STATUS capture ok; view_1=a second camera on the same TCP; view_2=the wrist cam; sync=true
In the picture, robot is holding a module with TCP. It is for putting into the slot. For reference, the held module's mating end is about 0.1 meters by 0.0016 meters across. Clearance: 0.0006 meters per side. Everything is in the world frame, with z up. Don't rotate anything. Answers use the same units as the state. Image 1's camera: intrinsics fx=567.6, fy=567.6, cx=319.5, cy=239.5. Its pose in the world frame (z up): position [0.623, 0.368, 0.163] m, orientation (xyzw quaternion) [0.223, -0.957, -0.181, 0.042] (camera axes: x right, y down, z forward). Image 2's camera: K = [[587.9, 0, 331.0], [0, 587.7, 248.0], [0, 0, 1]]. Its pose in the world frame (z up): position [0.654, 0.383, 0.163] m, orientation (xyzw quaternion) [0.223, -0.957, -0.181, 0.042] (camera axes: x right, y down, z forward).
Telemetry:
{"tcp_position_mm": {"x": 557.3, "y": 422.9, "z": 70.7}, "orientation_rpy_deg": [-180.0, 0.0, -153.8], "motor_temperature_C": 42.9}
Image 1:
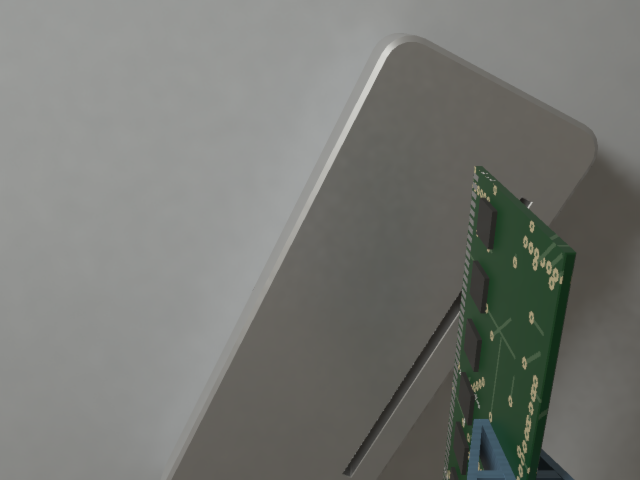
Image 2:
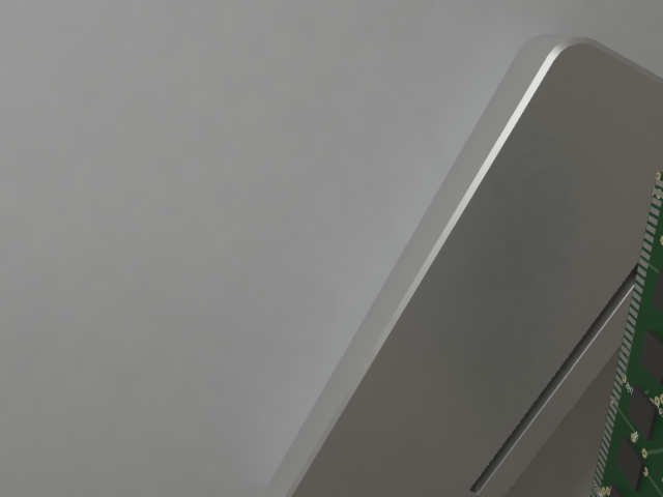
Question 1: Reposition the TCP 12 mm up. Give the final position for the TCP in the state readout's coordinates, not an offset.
{"x": 557.3, "y": 422.9, "z": 82.7}
